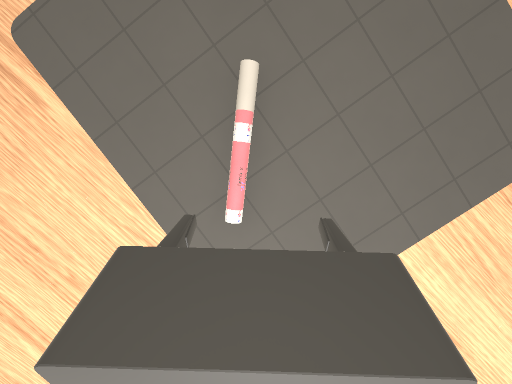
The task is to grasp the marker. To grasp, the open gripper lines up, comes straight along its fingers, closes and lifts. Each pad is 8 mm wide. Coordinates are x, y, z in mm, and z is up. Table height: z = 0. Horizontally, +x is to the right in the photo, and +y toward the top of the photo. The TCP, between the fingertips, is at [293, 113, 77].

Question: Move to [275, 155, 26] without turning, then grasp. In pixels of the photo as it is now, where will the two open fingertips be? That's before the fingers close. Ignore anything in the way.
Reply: [189, 154] and [283, 156]

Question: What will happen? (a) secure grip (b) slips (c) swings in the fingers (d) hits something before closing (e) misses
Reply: e

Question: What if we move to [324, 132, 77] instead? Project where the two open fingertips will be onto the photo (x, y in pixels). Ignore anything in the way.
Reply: [243, 189] and [369, 193]

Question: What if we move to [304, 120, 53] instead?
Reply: [219, 201] and [325, 204]
